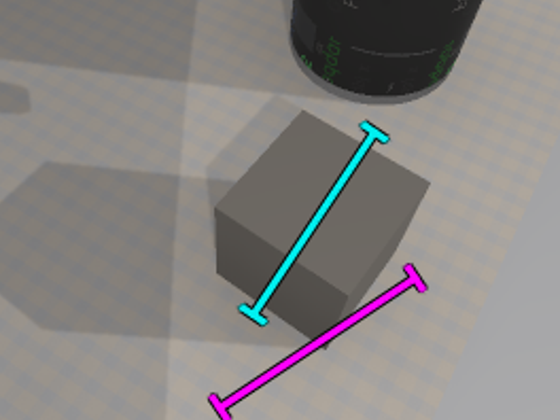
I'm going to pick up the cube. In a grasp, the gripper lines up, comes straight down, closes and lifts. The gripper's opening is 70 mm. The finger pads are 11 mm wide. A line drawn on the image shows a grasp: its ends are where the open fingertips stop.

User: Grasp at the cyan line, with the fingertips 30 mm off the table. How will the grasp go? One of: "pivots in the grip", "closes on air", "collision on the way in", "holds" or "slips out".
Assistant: holds
